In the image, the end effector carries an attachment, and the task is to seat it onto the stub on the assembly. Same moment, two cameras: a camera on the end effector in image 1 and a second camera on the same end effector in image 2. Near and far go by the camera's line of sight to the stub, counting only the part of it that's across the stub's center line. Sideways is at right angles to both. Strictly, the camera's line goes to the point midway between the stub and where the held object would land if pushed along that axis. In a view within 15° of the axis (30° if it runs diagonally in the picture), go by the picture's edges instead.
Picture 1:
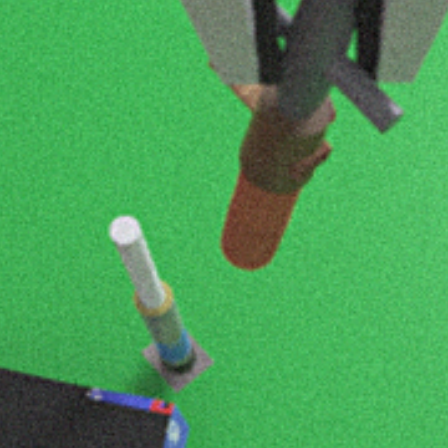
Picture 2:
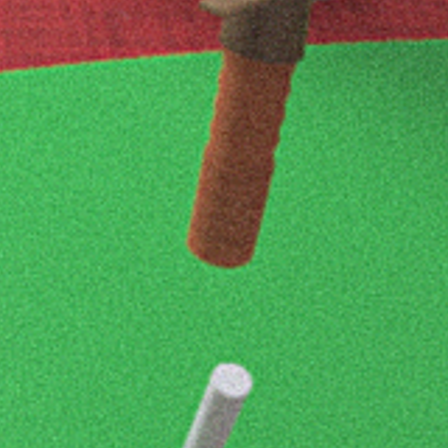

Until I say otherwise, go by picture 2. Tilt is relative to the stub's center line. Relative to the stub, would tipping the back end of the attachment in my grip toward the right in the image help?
Yes
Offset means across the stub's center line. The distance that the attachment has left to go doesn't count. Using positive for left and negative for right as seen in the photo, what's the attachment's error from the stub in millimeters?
+8 mm
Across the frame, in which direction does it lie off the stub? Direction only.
left
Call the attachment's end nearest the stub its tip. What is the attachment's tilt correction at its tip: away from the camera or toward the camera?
The tip needs 9° away from the camera.
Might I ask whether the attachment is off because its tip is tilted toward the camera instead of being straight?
Yes
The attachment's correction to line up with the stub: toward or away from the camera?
Toward
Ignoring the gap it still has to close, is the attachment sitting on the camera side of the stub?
No
